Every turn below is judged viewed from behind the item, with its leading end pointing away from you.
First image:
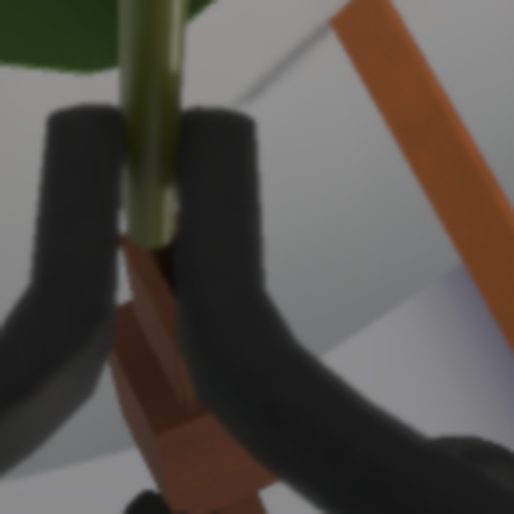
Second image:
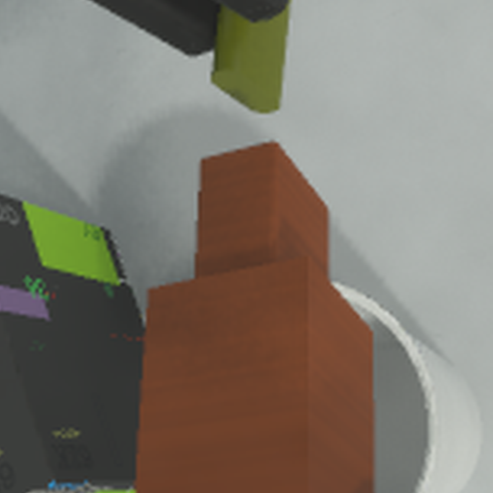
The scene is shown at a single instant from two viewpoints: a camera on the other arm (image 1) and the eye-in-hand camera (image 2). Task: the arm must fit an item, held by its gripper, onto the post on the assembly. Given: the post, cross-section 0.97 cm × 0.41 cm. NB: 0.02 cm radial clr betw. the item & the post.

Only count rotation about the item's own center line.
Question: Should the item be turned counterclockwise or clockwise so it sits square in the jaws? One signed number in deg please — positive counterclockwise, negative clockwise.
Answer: -25
